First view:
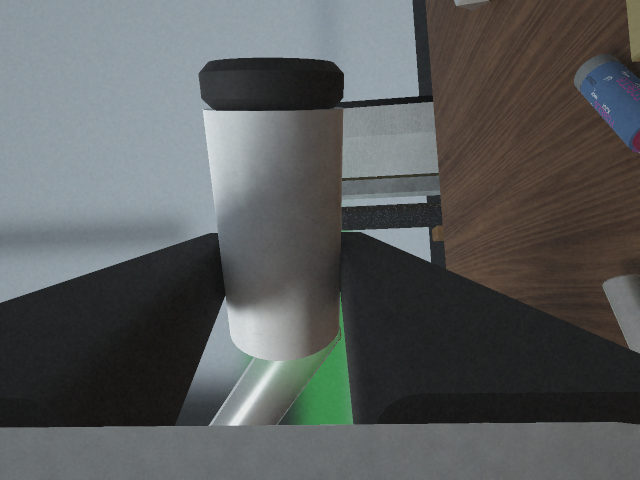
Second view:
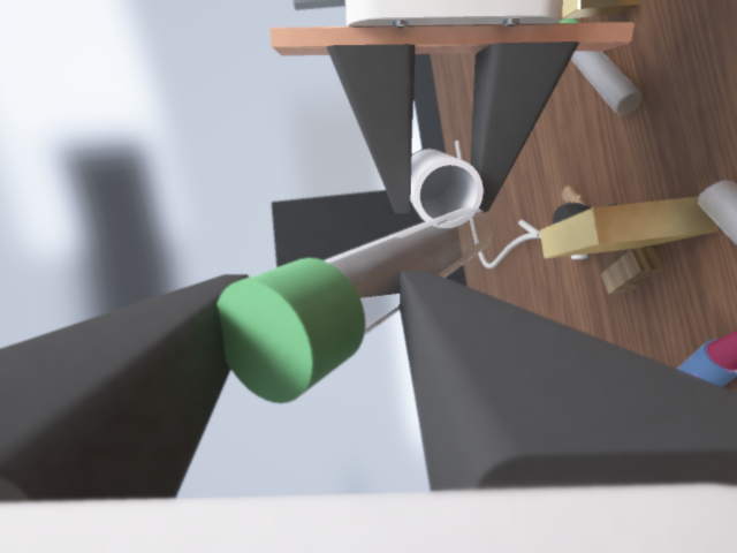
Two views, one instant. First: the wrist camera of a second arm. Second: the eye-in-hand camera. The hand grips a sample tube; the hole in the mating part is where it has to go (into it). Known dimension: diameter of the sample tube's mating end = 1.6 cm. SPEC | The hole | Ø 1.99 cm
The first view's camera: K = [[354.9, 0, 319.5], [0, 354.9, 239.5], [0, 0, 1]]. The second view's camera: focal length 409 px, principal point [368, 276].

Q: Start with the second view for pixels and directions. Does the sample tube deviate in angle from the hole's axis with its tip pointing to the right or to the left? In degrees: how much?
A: Right, 32°

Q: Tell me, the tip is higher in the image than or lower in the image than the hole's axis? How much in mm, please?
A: Lower, 11.1 mm

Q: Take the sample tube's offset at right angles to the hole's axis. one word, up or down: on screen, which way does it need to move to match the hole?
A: up

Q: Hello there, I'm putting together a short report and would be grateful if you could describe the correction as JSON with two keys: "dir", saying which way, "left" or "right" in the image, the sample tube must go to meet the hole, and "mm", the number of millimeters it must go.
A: {"dir": "left", "mm": 7.2}

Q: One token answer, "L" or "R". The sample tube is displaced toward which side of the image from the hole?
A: R

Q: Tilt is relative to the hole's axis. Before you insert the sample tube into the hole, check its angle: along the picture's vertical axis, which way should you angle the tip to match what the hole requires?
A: Up
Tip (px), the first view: [317, 317]
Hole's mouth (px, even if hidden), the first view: [285, 323]
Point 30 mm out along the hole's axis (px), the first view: [290, 422]
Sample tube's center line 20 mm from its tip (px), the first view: [279, 372]
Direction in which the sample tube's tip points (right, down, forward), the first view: [0.52, -0.81, -0.27]
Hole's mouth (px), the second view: [448, 194]
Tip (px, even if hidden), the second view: [470, 230]
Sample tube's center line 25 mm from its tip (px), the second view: [443, 244]
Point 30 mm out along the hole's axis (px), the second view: [469, 212]
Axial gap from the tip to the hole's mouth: 6.1 mm
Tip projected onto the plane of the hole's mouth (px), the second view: [466, 225]
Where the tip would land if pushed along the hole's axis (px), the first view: [317, 296]

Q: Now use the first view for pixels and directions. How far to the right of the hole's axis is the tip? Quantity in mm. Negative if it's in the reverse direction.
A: +7.6

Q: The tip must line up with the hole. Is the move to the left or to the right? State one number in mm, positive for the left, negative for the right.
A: +7.6

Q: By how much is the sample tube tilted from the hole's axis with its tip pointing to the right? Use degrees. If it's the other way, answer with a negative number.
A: +32

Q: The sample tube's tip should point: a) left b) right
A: a
